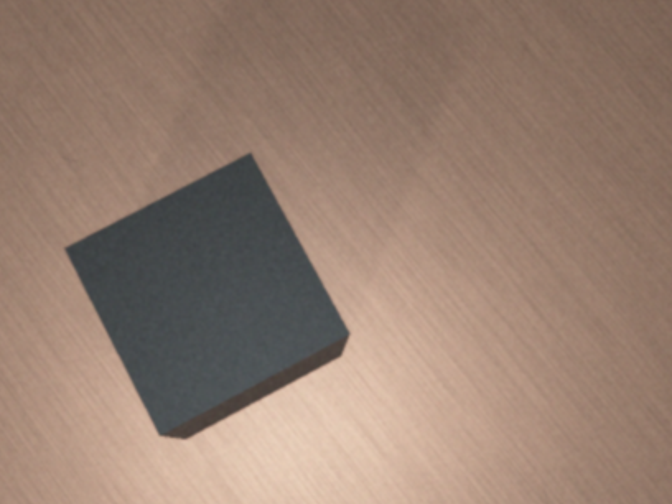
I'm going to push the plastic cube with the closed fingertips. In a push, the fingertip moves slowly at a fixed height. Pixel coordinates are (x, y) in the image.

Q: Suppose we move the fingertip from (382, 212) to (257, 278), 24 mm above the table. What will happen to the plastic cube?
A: It slides along with almost no turn.
